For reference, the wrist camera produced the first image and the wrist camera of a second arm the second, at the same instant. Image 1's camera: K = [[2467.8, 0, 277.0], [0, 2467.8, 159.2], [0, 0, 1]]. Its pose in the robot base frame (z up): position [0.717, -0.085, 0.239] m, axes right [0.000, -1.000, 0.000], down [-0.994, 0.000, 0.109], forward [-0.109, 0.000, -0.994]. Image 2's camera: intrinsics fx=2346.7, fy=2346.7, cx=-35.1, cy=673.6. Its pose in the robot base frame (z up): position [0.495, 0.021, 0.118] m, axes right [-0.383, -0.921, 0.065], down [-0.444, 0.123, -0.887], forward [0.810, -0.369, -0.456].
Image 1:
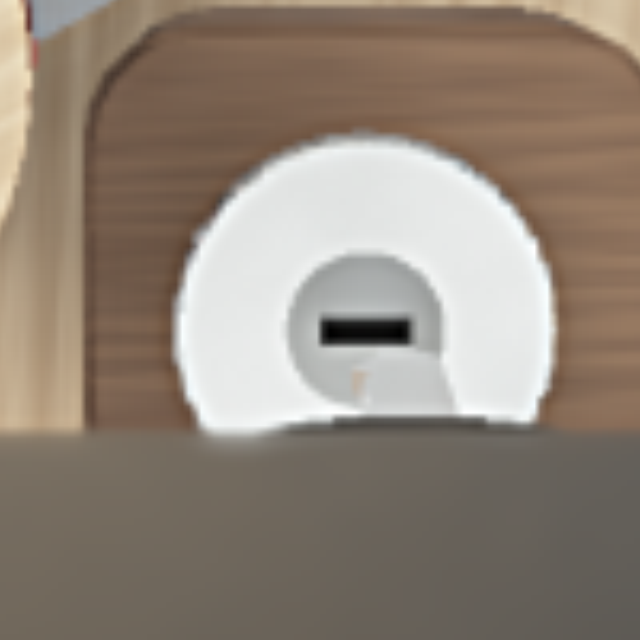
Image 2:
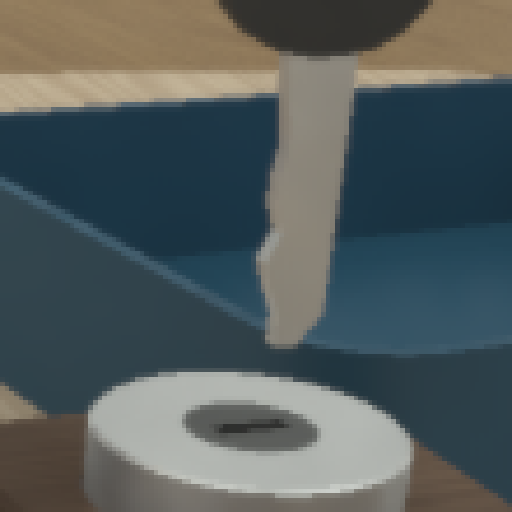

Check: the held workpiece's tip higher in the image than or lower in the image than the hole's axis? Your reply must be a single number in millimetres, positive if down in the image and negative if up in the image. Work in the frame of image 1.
0.7

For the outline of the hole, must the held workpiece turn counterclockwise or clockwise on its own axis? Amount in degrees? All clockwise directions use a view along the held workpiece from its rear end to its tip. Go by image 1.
0°
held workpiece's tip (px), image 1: (390, 359)
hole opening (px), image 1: (365, 331)
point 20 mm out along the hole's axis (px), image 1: (375, 378)
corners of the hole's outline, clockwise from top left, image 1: (319, 317), (412, 317), (412, 344), (319, 344)
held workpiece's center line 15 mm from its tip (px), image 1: (399, 398)
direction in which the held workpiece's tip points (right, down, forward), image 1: [0.00, -0.11, 0.99]
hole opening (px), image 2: (250, 427)
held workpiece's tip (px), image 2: (280, 343)
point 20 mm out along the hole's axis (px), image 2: (276, 227)
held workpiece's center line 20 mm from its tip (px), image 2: (307, 136)
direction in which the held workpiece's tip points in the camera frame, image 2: [-0.06, 0.89, 0.46]
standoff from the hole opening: 8.7 mm
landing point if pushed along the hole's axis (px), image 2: (269, 428)
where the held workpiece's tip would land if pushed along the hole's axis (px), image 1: (385, 339)
